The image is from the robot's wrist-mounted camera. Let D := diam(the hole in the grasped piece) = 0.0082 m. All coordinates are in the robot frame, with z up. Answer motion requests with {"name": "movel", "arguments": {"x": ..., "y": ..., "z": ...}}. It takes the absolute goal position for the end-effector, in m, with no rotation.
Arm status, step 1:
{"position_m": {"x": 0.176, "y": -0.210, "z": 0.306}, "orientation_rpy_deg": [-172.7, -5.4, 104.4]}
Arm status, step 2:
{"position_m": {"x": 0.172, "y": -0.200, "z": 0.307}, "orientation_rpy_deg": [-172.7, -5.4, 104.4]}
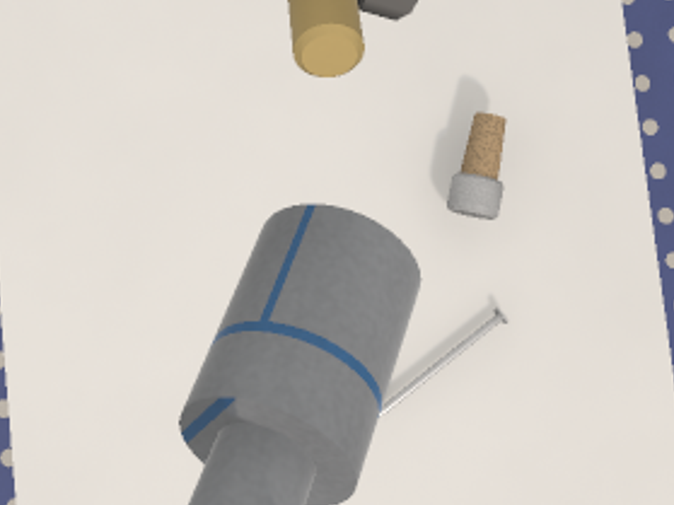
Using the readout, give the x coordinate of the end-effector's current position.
0.172
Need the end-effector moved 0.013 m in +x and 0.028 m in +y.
{"name": "movel", "arguments": {"x": 0.185, "y": -0.172, "z": 0.307}}
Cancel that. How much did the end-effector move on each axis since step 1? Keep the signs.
{"x": -0.004, "y": 0.010, "z": 0.001}
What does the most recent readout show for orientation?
[-172.7, -5.4, 104.4]
